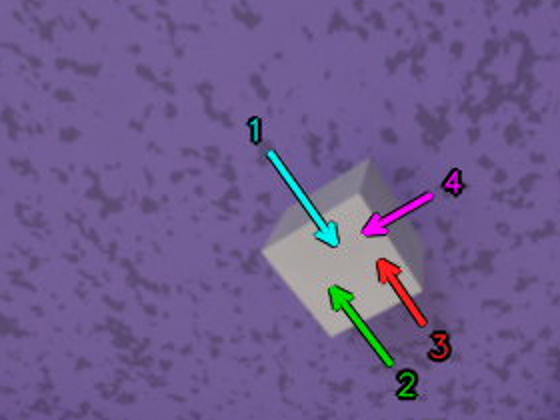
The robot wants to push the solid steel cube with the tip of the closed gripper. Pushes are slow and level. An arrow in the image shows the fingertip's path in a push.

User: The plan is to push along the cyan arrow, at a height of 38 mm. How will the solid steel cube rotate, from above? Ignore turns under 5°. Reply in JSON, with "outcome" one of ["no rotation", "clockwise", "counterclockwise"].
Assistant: {"outcome": "no rotation"}
